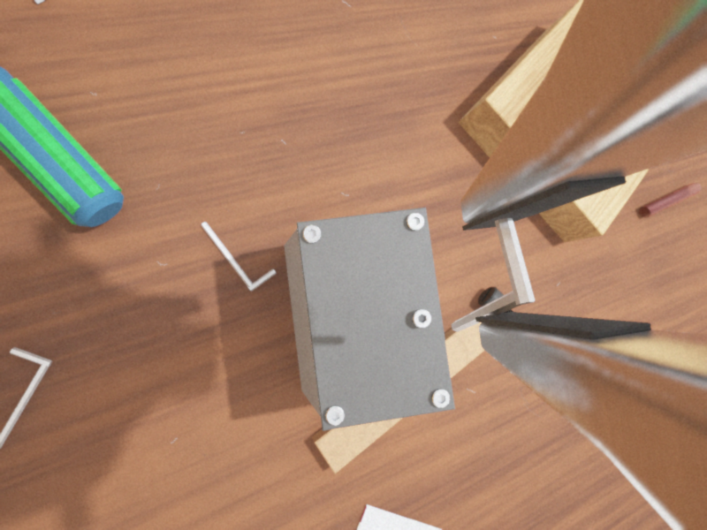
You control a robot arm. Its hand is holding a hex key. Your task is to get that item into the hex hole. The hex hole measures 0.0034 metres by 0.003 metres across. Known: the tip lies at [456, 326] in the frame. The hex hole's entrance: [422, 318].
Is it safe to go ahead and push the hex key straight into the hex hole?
Not yet. Tilt the hex key's back end 2.7° right and 12.7° down in the image, pivoting on its tip. Then slide it straight in.
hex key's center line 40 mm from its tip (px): [516, 298]
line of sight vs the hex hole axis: 14.9°
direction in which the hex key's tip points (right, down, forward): [-0.03, 0.29, 0.96]
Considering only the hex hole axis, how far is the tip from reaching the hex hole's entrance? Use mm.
Unclear when looking along the axis: probably 27 to 43 mm. A look from the side would settle it.
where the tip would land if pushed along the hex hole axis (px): [423, 317]
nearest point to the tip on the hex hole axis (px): [455, 327]
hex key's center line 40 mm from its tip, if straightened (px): [530, 346]
